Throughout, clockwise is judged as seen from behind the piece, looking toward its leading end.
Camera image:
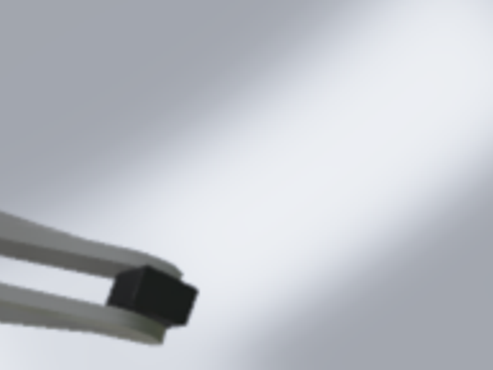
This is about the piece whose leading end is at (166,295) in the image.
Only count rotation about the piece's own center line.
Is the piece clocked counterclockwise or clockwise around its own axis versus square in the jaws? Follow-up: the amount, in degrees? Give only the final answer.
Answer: 4° counterclockwise
